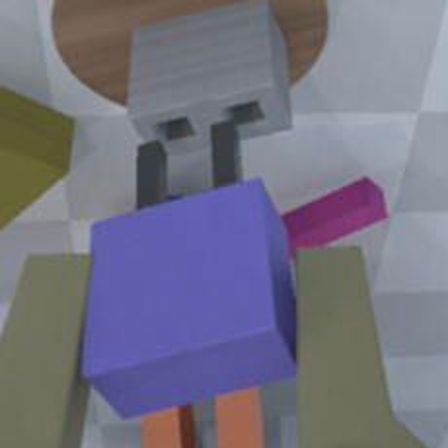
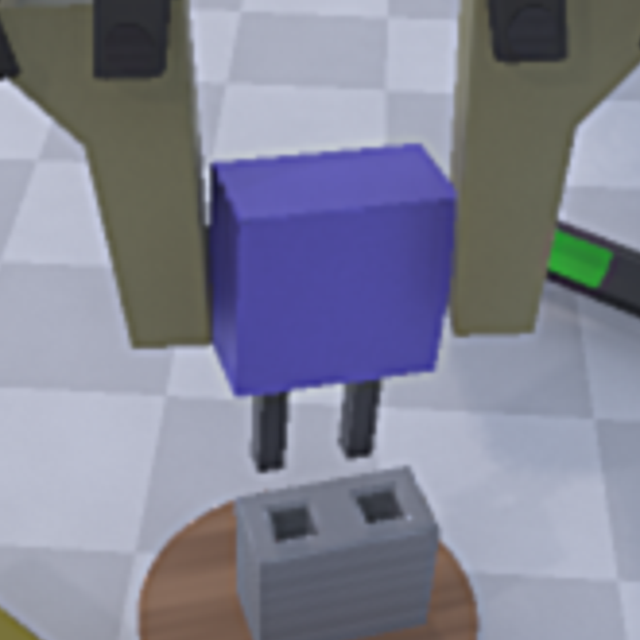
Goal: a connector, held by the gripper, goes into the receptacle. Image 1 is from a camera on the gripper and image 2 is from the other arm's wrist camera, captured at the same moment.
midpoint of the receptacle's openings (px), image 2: [337, 511]
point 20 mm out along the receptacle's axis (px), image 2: [344, 394]
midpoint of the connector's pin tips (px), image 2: [311, 456]

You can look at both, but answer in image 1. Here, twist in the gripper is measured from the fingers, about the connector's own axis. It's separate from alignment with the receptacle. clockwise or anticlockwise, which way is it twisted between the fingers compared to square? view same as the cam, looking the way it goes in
anticlockwise

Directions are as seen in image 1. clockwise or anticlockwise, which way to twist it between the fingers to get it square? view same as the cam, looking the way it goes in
clockwise
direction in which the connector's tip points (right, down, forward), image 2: [-0.05, 0.71, 0.71]
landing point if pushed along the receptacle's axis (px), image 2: [310, 488]
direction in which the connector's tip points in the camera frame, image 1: [-0.12, -0.64, 0.76]
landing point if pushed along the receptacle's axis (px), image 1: [188, 109]
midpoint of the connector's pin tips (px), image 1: [188, 139]
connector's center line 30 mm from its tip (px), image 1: [193, 311]

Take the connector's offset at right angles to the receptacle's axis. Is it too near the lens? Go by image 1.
Yes

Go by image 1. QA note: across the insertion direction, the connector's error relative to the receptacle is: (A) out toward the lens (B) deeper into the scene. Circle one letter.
A
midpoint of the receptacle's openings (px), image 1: [211, 124]

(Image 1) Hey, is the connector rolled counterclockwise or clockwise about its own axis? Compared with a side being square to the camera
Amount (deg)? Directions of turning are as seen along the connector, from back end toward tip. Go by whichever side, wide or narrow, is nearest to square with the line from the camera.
counterclockwise, 18.7°
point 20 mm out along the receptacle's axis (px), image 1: [212, 230]

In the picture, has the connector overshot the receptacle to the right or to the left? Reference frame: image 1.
It has overshot to the left.

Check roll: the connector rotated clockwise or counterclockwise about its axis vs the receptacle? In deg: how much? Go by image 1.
counterclockwise, 0.7°

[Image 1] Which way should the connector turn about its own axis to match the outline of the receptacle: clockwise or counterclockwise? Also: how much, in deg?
clockwise, 0.7°

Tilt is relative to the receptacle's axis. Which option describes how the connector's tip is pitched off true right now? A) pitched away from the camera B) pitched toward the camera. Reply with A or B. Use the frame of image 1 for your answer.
A

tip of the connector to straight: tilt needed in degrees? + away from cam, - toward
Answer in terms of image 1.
-3.4°
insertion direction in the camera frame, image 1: [-0.08, -0.69, 0.72]
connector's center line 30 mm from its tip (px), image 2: [329, 253]
